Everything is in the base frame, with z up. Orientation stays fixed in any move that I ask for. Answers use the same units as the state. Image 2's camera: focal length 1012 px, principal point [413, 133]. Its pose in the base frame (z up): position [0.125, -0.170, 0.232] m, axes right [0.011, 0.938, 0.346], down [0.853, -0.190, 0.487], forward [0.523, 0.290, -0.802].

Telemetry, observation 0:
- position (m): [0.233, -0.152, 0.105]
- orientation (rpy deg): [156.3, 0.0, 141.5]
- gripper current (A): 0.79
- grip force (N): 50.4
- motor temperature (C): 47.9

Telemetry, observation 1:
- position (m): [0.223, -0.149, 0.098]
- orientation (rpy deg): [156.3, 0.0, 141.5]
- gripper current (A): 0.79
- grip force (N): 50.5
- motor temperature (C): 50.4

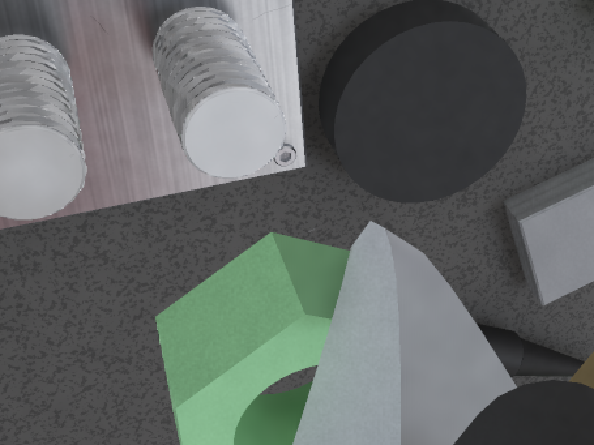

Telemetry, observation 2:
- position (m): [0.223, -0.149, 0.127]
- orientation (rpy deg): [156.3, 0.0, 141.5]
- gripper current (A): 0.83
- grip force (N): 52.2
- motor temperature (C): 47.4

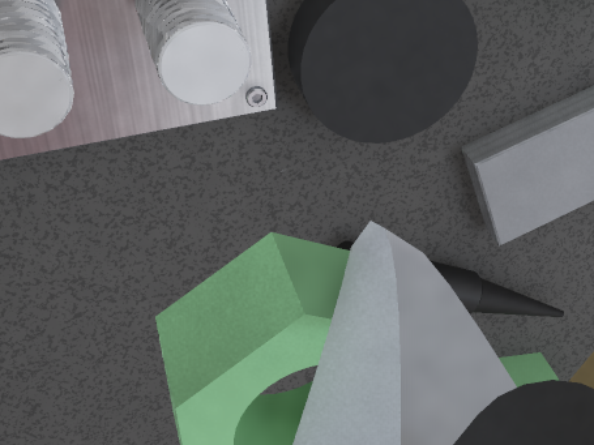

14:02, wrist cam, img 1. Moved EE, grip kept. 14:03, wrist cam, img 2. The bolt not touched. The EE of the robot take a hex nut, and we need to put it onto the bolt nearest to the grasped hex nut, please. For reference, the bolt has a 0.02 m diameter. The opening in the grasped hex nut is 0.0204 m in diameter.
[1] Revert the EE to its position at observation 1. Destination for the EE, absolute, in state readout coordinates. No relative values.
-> [0.223, -0.149, 0.098]

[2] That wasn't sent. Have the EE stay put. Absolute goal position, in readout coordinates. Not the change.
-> [0.223, -0.149, 0.127]

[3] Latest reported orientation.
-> [156.3, 0.0, 141.5]
